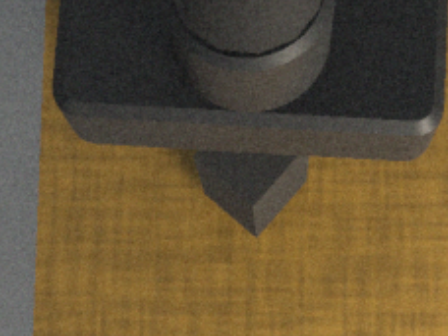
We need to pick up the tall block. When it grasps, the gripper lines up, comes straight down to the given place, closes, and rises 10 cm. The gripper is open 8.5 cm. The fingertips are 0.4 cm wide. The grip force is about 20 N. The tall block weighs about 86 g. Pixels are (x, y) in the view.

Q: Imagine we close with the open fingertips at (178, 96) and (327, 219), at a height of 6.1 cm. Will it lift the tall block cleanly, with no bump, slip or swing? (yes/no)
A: yes
